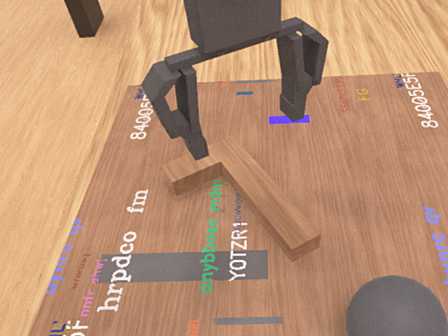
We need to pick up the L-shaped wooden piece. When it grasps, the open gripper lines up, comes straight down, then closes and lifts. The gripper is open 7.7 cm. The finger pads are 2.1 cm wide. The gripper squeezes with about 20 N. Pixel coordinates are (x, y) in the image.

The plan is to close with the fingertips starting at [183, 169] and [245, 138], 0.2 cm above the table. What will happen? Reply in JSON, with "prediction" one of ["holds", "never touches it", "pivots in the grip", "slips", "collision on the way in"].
{"prediction": "collision on the way in"}
